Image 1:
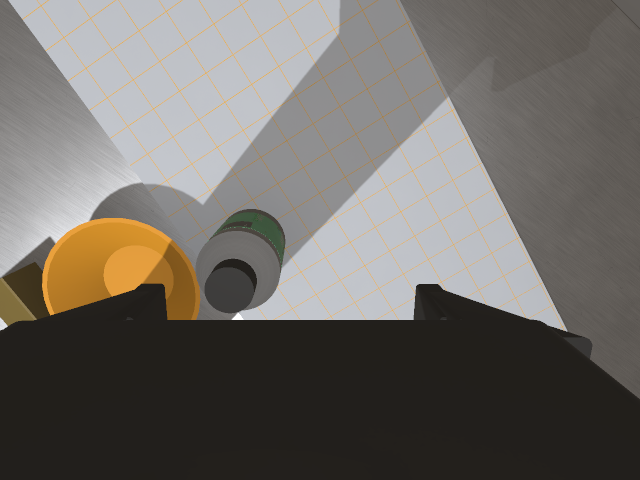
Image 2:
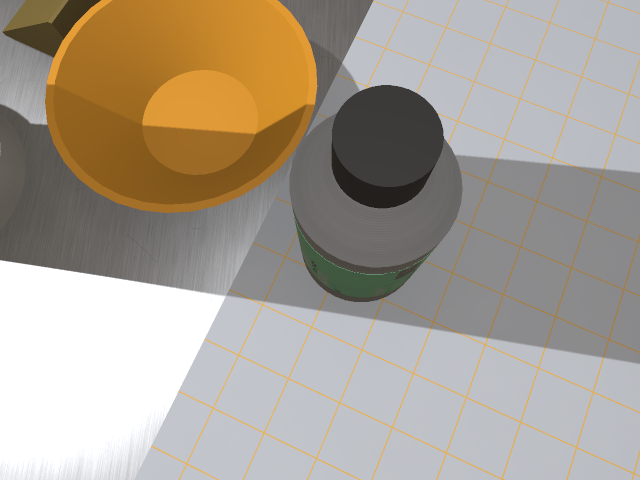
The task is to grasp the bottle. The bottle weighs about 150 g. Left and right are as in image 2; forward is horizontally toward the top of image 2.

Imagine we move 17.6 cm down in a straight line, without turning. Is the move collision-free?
No.
